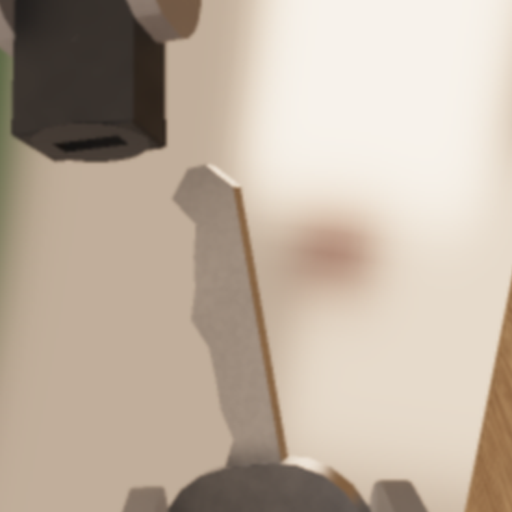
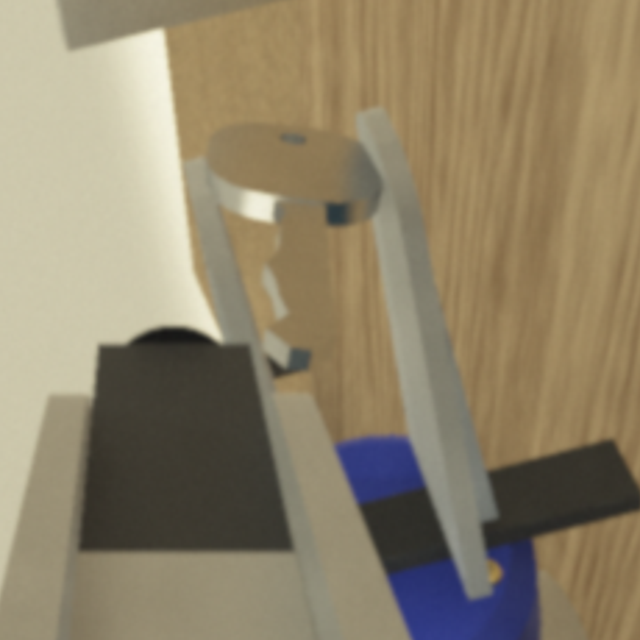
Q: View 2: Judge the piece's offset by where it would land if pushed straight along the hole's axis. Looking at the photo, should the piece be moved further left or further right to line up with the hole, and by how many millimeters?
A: Further left, 13.3 mm

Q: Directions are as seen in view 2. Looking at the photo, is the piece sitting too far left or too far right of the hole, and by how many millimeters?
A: Too far right, 13.3 mm

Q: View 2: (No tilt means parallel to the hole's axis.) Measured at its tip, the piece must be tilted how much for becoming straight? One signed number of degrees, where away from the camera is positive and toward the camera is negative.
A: -8°

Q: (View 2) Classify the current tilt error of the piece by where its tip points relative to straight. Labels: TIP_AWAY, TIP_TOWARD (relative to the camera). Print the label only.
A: TIP_AWAY

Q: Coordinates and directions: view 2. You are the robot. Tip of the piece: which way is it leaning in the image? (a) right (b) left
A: b

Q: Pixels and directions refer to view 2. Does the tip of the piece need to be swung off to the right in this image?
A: Yes.

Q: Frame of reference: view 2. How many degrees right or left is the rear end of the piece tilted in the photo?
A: 8° right.
